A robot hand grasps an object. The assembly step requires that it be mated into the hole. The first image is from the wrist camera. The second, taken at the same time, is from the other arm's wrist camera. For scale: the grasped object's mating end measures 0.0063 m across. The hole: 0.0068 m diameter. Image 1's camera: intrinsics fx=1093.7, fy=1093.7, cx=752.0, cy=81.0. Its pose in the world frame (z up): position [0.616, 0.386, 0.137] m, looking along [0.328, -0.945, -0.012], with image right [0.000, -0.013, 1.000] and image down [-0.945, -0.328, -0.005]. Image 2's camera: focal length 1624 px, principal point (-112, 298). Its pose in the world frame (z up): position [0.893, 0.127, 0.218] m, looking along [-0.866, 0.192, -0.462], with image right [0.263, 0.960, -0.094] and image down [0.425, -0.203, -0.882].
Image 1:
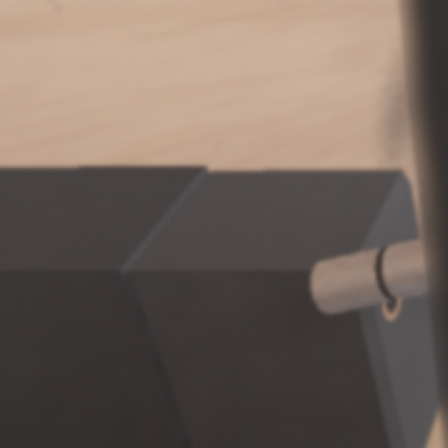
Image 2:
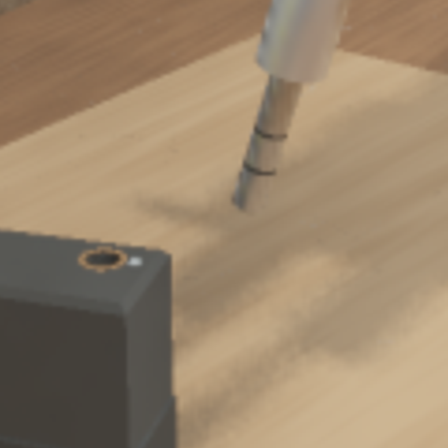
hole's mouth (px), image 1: (392, 290)
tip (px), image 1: (319, 288)
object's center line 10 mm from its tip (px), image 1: (396, 272)
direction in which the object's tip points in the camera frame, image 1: [-0.96, 0.23, 0.15]
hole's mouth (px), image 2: (102, 259)
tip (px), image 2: (246, 208)
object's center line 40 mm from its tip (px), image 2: (306, 15)
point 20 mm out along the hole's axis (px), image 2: (99, 159)
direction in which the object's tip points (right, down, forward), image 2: [-0.14, 0.82, 0.55]
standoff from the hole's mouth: 2.0 mm
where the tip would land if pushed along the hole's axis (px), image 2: (246, 217)
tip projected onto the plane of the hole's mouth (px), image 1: (303, 289)

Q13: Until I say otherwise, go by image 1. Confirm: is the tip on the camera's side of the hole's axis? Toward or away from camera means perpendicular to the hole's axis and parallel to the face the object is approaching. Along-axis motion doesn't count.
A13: yes

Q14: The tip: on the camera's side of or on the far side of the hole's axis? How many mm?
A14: camera's side, 31.5 mm

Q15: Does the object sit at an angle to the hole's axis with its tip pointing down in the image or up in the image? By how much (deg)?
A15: down, 11 deg

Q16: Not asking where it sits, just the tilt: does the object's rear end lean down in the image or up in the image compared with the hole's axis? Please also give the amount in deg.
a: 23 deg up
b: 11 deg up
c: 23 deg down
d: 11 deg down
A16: b

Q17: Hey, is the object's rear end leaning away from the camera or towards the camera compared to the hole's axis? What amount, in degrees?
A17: towards, 10 deg
